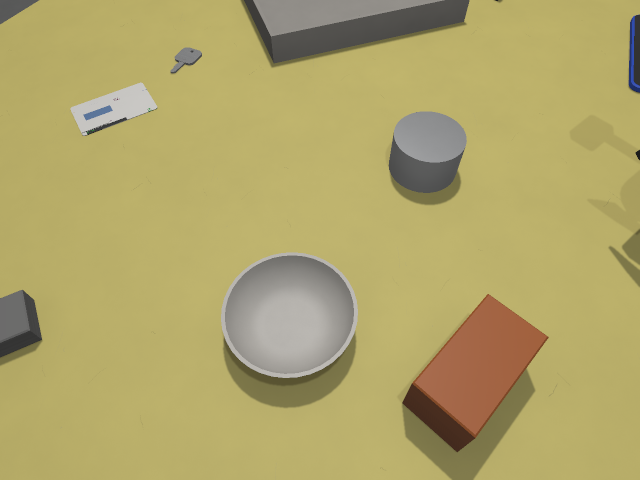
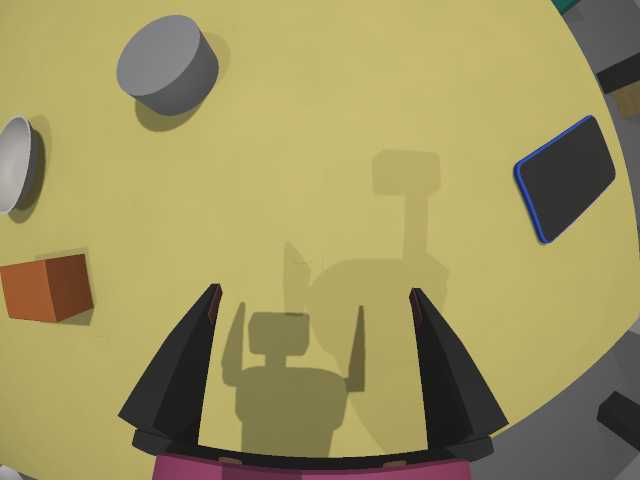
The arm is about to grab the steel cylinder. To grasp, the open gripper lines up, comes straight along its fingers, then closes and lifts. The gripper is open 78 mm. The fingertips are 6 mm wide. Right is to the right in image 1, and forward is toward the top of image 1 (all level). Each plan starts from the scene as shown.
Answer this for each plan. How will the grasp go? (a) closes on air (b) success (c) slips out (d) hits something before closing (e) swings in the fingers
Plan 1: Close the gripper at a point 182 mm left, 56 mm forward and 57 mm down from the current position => d
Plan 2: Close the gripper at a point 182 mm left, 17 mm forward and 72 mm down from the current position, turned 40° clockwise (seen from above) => c
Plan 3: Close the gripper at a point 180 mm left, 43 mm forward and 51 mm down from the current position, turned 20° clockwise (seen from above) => b
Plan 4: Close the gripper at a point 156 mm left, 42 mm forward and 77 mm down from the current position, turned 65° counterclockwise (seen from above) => c
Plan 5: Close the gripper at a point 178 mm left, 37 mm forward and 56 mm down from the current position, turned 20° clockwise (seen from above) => b
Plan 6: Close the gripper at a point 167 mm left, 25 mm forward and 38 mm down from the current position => a
